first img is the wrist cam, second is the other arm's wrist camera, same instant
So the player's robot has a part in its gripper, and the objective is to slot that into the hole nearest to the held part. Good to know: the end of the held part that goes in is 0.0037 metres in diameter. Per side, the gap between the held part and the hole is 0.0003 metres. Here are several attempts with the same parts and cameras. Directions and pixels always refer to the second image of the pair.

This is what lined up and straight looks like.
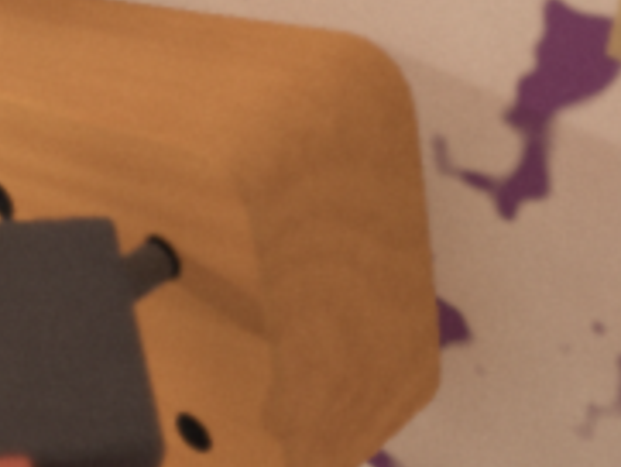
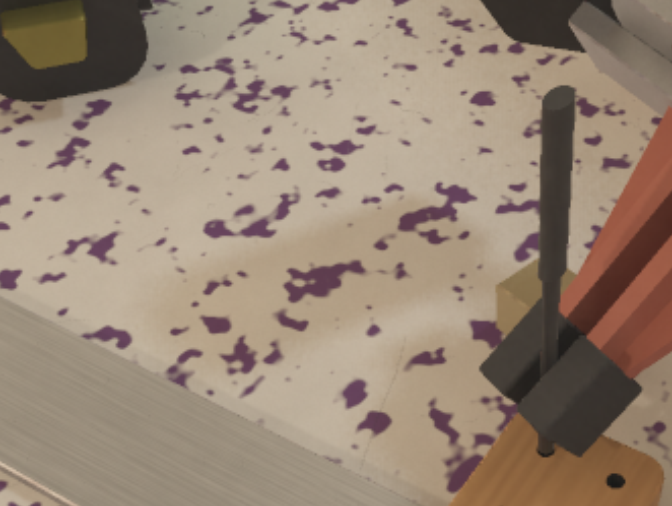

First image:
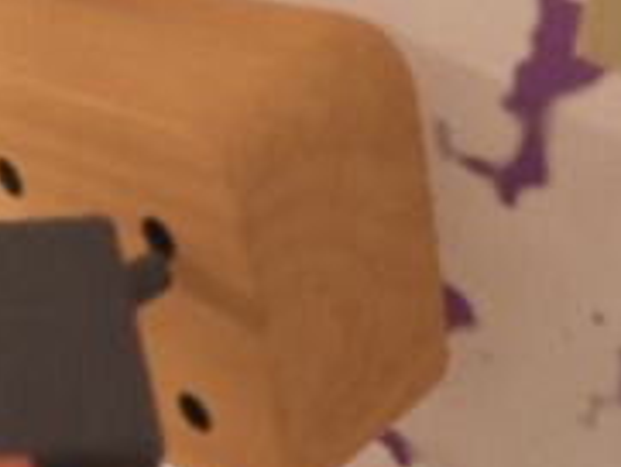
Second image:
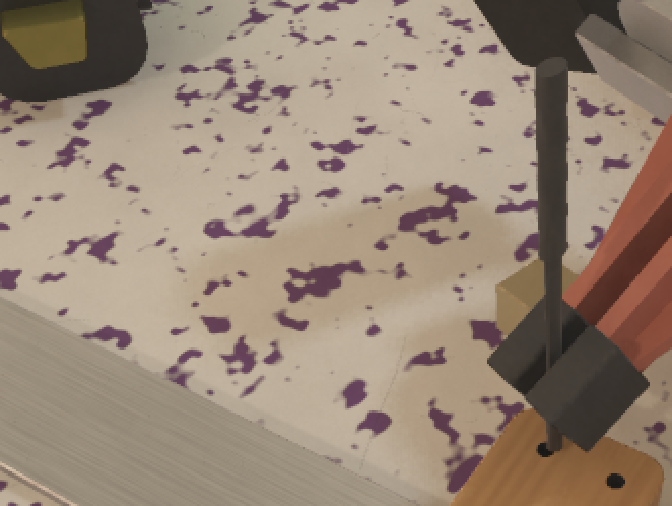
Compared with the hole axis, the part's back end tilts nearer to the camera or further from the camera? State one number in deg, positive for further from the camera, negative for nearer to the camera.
5
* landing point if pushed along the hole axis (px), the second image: (554, 450)
